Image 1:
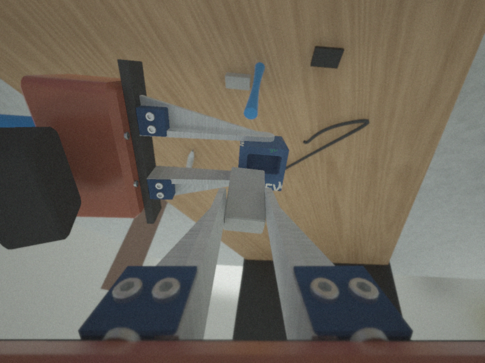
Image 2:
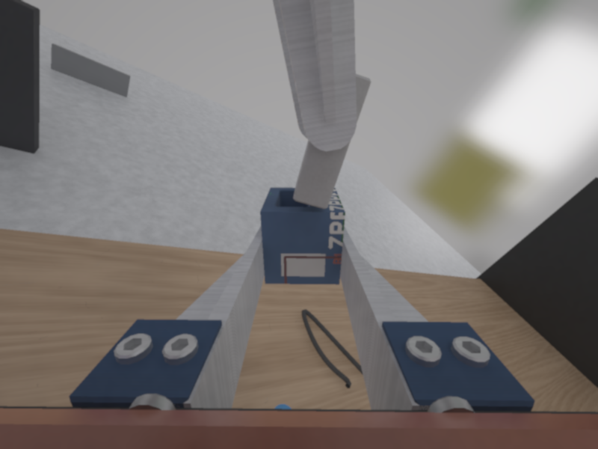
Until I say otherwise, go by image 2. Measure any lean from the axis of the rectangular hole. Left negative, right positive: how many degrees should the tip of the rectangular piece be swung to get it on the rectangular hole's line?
15°
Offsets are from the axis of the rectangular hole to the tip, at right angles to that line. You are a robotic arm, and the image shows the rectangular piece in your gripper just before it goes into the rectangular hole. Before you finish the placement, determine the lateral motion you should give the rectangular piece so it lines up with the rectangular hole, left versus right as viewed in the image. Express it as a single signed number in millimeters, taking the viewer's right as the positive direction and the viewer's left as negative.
-7 mm
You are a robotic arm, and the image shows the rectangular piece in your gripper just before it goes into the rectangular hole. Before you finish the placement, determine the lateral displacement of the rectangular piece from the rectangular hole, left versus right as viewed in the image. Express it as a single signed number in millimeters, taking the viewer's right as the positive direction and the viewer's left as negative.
+7 mm
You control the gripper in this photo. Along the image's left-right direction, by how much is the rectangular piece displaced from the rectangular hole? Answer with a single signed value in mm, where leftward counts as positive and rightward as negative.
-7 mm
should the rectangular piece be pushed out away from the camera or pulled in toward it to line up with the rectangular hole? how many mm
pushed out away from the camera, 10 mm
